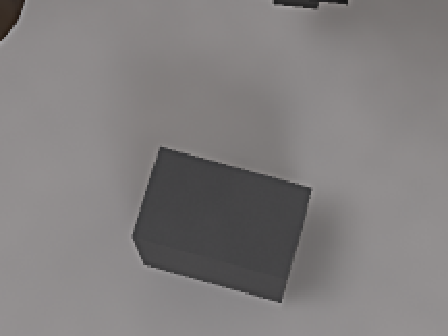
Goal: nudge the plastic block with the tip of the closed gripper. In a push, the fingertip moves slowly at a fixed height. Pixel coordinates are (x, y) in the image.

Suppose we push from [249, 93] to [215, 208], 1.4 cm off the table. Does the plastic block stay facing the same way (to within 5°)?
No
